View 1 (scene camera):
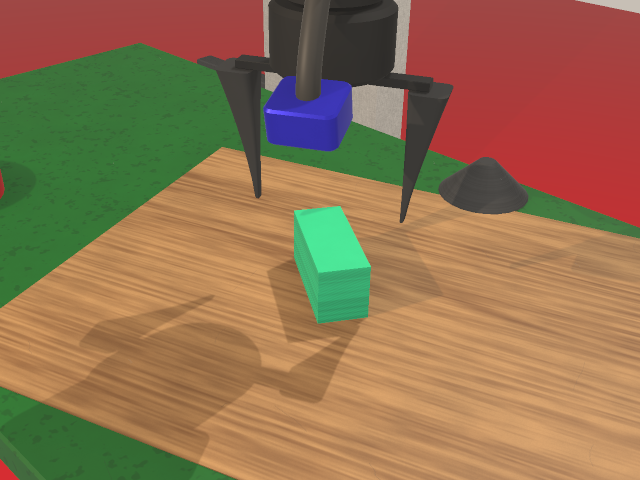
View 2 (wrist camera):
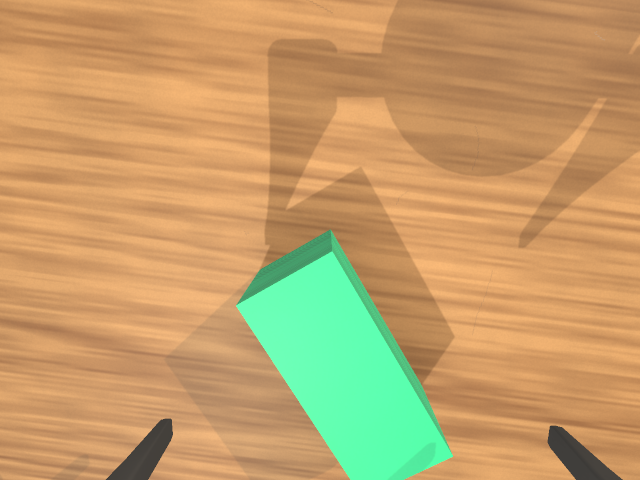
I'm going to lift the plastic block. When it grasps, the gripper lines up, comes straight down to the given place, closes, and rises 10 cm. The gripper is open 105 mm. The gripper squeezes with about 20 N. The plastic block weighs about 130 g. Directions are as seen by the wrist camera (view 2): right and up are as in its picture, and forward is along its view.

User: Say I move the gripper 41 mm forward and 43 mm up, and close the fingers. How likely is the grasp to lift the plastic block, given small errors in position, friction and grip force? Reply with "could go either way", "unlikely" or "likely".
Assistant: unlikely
